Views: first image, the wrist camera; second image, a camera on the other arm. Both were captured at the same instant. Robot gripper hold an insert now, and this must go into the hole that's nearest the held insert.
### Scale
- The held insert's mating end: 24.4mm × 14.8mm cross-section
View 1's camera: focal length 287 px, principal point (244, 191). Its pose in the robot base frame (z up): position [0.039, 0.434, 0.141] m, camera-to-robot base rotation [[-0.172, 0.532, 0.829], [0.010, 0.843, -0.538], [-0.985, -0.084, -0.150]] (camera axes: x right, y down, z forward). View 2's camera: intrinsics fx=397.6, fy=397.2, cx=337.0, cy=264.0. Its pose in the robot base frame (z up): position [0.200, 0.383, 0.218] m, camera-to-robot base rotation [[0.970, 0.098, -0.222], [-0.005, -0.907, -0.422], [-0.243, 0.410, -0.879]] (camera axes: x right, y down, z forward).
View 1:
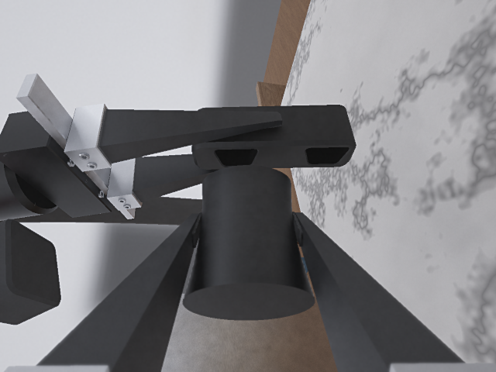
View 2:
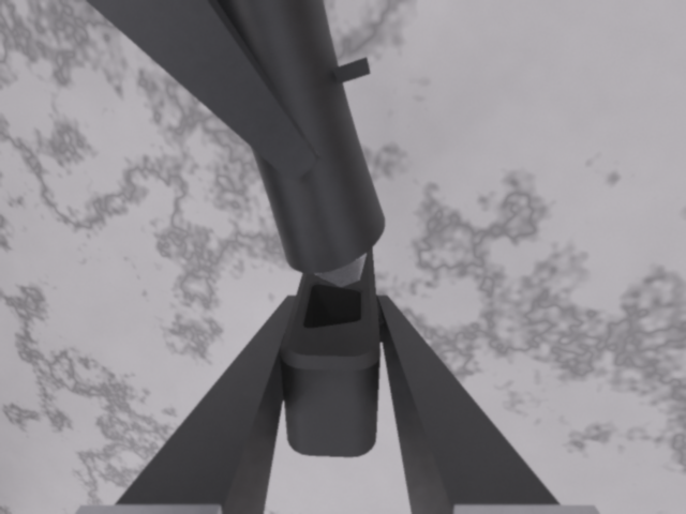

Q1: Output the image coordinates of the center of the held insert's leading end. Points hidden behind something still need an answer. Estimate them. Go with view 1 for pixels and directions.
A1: (246, 170)
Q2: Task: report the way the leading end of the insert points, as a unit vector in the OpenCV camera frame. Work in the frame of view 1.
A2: [-0.01, -0.66, 0.75]
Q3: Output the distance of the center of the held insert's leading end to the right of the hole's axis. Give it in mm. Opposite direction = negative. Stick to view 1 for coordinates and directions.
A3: 6
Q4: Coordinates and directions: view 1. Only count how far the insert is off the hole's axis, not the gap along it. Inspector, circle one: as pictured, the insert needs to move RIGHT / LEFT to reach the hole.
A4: Left
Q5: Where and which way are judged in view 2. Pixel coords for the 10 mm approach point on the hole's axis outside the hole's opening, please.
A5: (334, 272)
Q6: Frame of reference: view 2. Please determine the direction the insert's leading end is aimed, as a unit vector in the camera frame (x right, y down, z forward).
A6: [0.29, 0.88, 0.39]
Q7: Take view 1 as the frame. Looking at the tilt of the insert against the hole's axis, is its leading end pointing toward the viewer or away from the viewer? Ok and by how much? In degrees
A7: Away, 16°
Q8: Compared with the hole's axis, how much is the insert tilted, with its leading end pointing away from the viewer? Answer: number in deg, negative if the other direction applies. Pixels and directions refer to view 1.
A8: 16
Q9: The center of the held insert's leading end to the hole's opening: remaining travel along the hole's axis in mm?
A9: 6 mm
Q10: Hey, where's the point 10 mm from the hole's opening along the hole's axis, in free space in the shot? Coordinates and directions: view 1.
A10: (236, 171)
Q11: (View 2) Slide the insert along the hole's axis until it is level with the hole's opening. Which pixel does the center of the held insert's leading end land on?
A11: (349, 293)
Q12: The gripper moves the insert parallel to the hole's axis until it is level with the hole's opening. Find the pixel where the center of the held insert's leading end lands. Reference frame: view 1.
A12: (246, 162)
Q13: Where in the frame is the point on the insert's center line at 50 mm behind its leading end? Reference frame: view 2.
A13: (294, 104)
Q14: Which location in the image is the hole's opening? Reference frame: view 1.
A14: (236, 158)
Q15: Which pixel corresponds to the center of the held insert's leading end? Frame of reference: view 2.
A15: (349, 277)
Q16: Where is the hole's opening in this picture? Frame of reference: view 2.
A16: (334, 302)
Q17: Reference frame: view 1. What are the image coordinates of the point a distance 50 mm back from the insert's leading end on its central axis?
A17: (247, 233)
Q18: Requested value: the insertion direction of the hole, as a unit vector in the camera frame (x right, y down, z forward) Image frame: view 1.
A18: [-0.01, -0.84, 0.54]
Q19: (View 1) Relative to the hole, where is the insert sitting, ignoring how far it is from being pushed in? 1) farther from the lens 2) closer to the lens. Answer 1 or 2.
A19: 1
